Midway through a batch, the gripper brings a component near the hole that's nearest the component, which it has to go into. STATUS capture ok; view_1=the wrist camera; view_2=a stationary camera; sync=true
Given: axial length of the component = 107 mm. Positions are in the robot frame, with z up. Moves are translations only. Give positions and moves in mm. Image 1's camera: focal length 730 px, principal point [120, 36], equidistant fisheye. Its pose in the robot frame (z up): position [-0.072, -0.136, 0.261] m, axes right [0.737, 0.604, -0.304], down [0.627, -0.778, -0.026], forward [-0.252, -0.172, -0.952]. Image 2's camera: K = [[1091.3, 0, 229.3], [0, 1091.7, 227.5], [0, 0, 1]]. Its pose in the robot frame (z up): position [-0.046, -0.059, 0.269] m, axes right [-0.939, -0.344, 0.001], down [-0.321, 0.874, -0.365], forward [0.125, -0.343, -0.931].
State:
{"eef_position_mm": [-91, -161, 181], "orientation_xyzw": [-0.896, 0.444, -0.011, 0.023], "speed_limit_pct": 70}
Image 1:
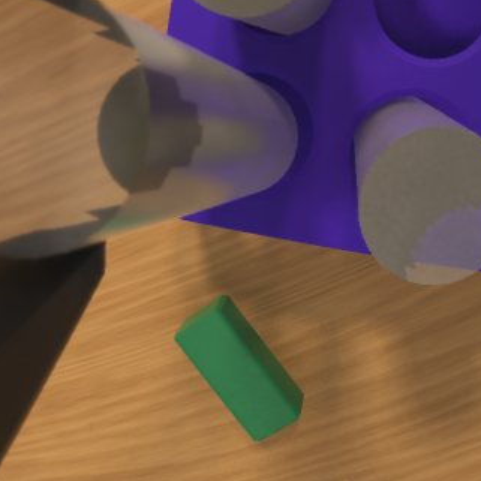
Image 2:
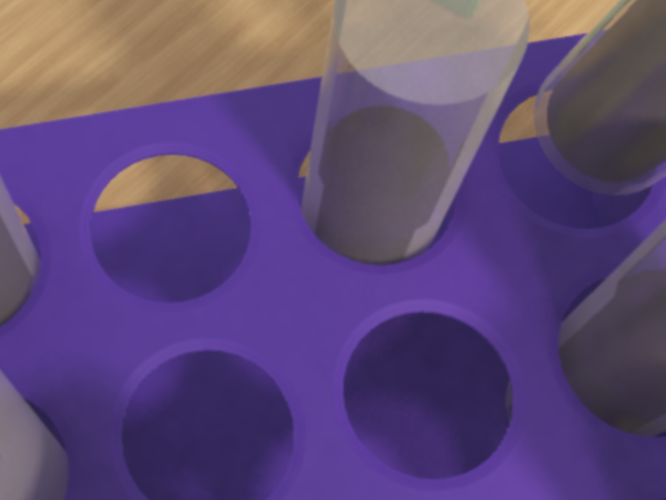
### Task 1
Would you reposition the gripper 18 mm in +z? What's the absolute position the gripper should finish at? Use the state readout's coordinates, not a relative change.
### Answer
[-91, -161, 199]
